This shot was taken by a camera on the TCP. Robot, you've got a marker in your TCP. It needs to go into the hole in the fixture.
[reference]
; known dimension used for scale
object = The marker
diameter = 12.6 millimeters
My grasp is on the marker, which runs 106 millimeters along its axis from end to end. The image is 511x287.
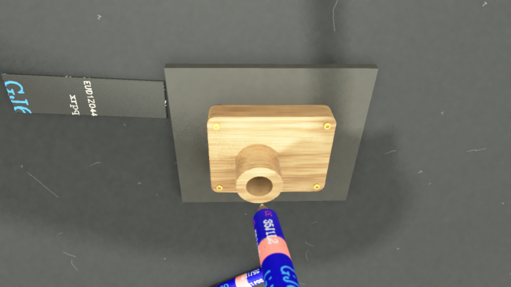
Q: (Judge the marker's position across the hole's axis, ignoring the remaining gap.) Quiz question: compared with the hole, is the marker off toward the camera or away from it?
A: Away from it
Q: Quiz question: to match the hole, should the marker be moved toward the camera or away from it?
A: Toward it
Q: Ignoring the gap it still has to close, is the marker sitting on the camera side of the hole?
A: No
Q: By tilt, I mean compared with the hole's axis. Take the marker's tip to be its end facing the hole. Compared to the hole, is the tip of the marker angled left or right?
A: Left.
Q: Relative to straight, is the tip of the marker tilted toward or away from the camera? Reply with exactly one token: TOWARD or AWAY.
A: AWAY
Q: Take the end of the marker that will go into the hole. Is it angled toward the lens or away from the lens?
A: Away from the lens
